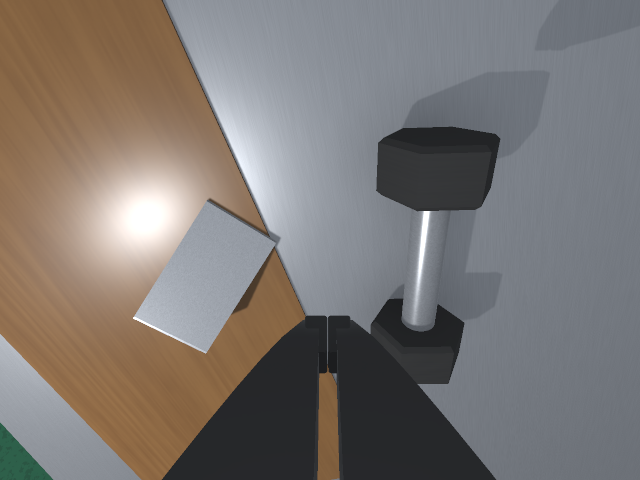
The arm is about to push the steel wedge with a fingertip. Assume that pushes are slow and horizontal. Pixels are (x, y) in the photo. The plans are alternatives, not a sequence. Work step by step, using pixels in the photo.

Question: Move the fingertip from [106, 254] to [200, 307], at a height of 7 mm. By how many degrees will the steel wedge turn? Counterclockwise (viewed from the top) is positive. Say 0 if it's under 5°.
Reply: Center of mass: [201, 286]
Looking along the push, its line passes 24 mm right of the center of mass.
Pushing on the right turns it counterclockwise.
Answer: 47

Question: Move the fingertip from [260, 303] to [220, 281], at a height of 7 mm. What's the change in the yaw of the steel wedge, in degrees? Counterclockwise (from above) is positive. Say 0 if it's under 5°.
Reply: Center of mass: [201, 286]
Looking along the push, its line passes 8 mm right of the center of mass.
Pushing on the right turns it counterclockwise.
Answer: 11

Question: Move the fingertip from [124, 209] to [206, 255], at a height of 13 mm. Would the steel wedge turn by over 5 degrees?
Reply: Center of mass: [201, 286]
Looking along the push, its line passes 27 mm left of the center of mass.
Pushing on the left turns it clockwise.
Answer: Yes

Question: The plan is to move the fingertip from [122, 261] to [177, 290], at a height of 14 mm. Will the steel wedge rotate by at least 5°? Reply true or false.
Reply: Center of mass: [201, 286]
Looking along the push, its line passes 14 mm right of the center of mass.
Pushing on the right turns it counterclockwise.
Answer: true

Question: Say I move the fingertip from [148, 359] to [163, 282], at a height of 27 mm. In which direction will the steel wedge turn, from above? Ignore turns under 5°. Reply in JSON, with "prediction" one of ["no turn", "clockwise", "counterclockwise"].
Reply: Center of mass: [201, 286]
Looking along the push, its line passes 25 mm left of the center of mass.
Pushing on the left turns it clockwise.
Answer: {"prediction": "clockwise"}

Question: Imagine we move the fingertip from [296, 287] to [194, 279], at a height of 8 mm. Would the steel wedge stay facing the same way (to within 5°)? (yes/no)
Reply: Center of mass: [201, 286]
Looking along the push, its line passes 2 mm right of the center of mass.
The fingertip meets that side 31° from head-on, so it slides along it, and the force ends up right of the center of mass.
That turns it counterclockwise.
Answer: no
